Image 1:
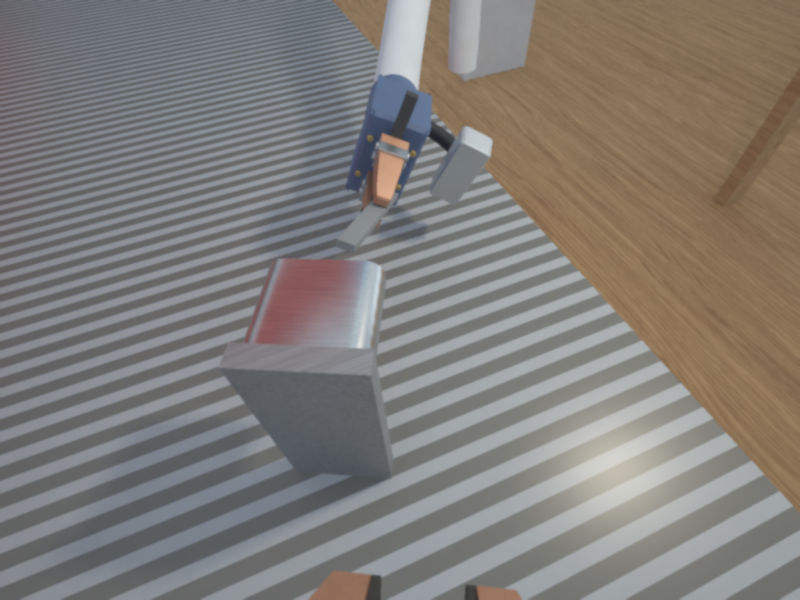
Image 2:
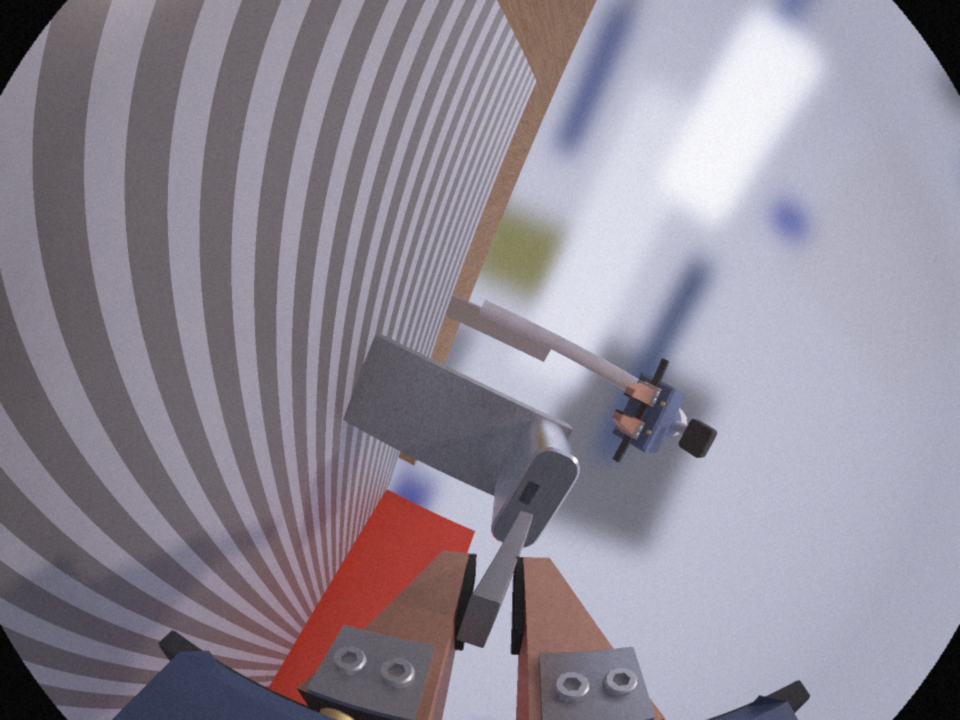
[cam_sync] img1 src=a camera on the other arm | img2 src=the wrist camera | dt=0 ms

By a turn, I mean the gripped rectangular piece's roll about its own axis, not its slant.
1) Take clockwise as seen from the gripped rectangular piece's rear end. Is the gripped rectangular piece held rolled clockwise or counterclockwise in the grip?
Clockwise
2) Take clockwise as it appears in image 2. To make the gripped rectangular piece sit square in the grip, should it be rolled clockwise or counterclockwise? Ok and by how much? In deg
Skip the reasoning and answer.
Counterclockwise, 11°
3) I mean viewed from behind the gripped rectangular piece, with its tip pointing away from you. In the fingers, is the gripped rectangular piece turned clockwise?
Yes
